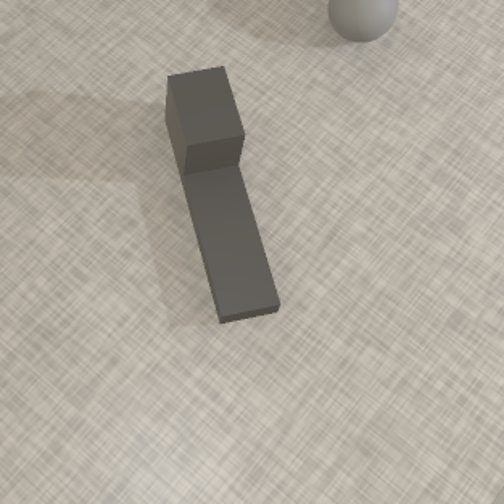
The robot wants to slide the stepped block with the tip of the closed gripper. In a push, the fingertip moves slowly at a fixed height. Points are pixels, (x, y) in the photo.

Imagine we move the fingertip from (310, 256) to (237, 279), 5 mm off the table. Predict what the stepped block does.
It slides, and turns clockwise by about 20° (seen from above).
